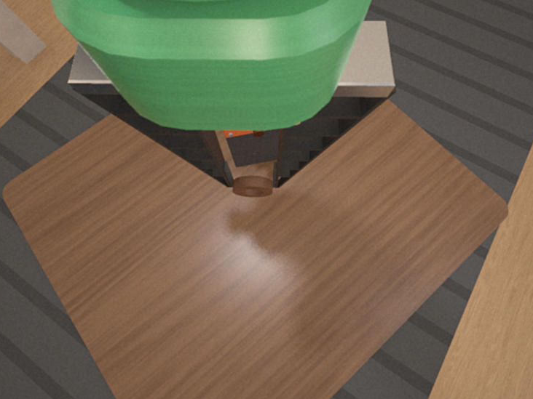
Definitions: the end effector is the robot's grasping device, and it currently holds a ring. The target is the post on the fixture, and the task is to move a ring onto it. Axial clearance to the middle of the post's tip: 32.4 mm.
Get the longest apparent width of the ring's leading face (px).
40 px
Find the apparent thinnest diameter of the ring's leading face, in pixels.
12 px
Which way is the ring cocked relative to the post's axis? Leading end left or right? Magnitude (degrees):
Right, 12°
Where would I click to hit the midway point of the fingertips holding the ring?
(253, 184)
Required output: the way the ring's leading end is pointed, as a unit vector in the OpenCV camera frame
[0.01, -0.96, 0.28]
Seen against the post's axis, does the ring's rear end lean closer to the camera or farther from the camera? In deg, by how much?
0°
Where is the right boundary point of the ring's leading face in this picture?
(272, 182)
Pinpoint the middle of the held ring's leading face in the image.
(252, 182)
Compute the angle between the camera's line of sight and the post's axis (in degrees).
62°
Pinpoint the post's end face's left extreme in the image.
(253, 135)
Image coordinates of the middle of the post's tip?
(259, 134)
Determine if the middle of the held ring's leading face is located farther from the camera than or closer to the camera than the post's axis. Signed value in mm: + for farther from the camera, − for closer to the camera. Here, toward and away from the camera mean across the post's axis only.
7.0
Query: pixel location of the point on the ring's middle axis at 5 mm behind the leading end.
(252, 188)
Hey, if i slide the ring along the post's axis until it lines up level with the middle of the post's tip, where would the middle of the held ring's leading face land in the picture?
(245, 141)
